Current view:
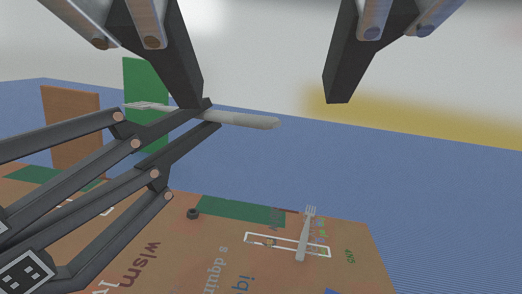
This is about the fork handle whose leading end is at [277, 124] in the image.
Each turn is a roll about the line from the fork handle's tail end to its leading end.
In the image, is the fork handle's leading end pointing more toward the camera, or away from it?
Toward
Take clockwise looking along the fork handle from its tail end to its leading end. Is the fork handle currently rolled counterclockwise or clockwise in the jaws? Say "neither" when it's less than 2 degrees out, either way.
Counterclockwise
